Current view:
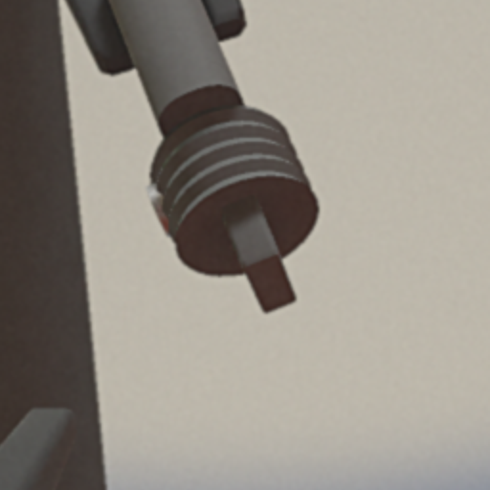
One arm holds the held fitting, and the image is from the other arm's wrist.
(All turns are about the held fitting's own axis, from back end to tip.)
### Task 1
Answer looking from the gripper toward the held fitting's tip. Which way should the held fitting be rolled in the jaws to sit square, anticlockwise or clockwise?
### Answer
anticlockwise
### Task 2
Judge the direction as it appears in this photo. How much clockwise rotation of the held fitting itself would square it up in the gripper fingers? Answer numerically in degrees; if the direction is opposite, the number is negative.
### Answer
6.1
